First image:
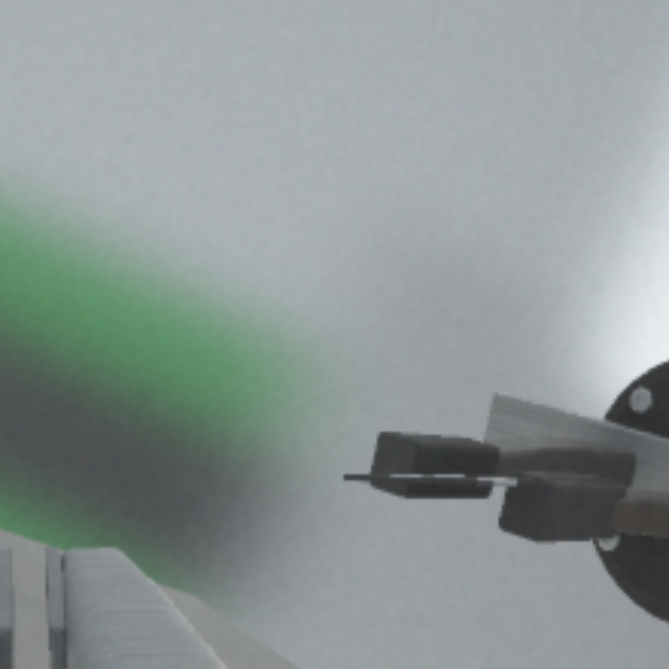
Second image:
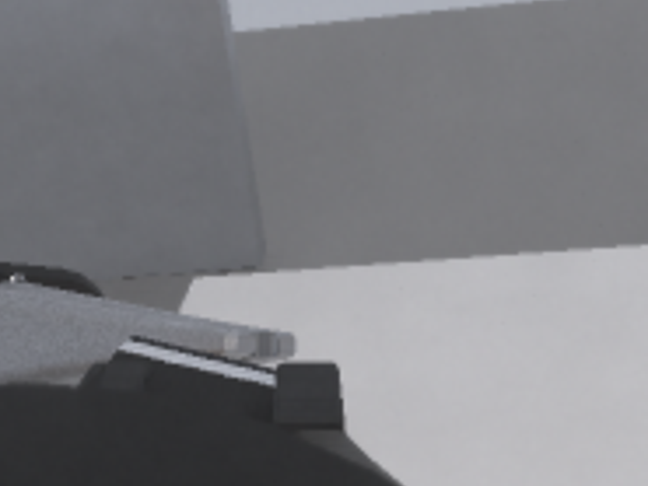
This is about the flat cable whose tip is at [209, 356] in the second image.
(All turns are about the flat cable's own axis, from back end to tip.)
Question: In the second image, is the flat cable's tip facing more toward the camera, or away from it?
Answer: away
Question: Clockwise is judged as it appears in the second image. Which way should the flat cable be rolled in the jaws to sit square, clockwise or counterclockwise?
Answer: counterclockwise
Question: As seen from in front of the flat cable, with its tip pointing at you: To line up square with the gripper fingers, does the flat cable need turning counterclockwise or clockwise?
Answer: clockwise
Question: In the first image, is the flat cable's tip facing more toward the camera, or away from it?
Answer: toward
